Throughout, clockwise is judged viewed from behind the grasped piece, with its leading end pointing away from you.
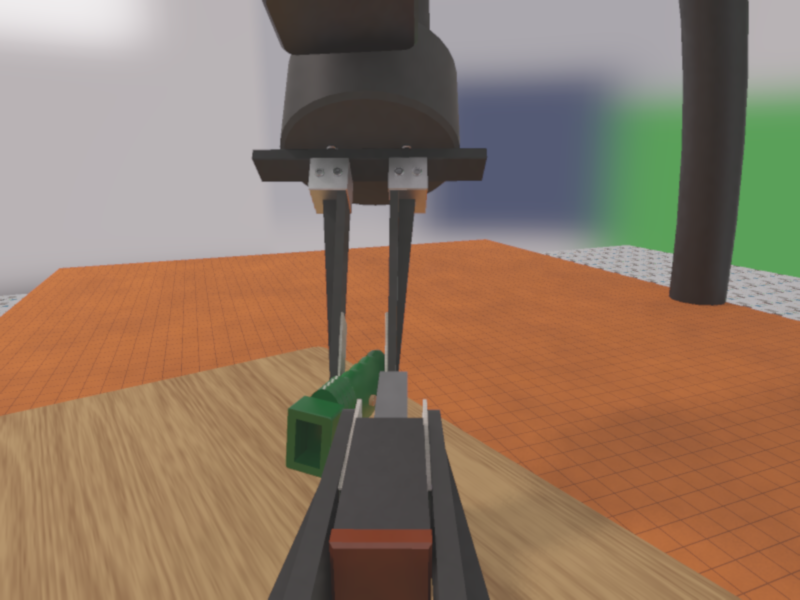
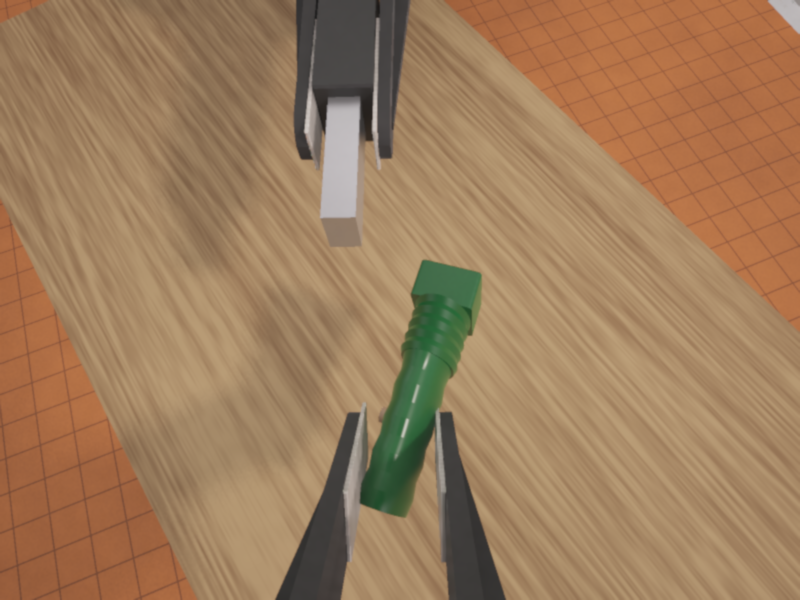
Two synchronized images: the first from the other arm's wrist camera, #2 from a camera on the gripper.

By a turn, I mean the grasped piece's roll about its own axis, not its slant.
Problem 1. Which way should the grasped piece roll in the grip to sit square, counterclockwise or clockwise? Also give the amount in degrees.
Clockwise, 6 degrees
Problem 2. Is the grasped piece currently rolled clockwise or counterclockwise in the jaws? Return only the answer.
Counterclockwise
